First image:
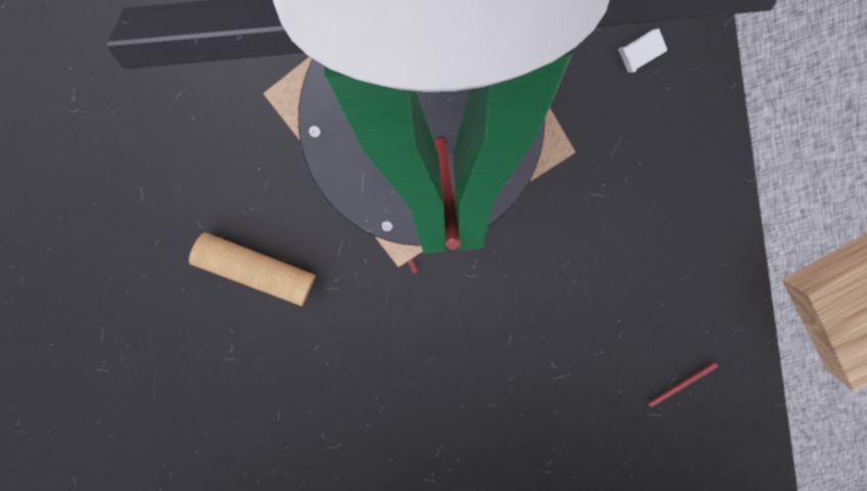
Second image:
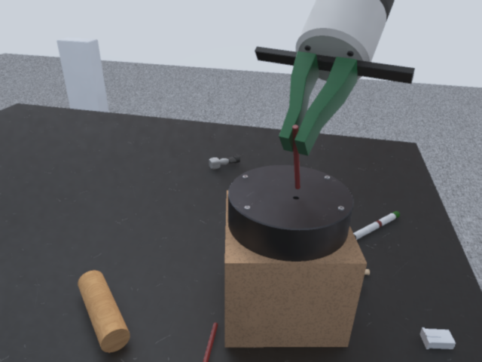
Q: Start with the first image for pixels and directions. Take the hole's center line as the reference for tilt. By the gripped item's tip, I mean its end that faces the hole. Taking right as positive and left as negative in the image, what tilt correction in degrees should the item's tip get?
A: 2.6°
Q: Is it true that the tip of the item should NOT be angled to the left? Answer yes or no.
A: yes
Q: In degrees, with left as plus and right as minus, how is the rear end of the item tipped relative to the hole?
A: -2.6°
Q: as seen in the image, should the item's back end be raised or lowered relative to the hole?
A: it should be raised.
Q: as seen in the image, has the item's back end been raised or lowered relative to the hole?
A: it's been lowered.
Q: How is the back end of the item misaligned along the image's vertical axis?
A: Tilted down
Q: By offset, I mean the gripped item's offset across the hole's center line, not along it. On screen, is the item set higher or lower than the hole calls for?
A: higher
